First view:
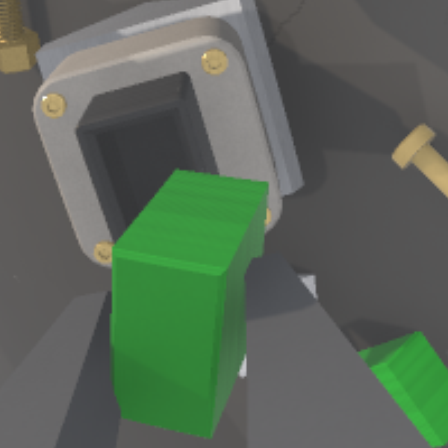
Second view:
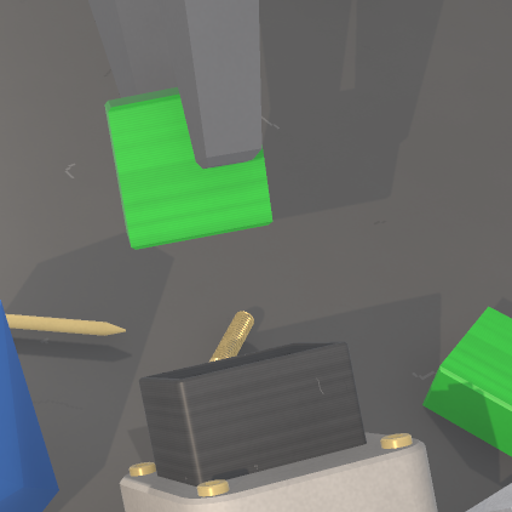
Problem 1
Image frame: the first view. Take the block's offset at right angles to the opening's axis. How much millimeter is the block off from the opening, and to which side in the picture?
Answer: 11.4 mm to the right

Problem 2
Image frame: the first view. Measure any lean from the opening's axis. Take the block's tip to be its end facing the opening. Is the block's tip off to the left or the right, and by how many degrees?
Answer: The right, 14°

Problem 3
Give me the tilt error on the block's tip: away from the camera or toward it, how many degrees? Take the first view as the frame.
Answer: Toward the camera, 2°

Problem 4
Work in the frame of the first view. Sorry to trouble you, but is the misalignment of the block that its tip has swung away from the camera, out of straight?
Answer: No

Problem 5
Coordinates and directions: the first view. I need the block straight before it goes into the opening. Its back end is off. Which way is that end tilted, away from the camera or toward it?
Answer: Away from the camera.

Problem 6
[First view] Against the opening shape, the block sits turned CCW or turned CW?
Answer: CW

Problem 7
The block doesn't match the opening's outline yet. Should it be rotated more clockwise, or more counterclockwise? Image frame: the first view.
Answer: It should be rotated more counterclockwise.

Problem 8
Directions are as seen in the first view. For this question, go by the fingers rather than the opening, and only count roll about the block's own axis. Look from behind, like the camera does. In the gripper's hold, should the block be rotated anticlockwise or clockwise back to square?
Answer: It should be rotated anticlockwise by 19 degrees.

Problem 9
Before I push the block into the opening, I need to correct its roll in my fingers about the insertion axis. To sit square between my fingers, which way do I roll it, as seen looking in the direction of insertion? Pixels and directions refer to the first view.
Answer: Counterclockwise

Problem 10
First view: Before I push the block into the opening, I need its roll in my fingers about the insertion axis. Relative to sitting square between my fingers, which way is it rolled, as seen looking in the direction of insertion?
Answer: Clockwise

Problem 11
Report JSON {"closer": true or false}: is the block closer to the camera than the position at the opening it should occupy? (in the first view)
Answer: {"closer": true}
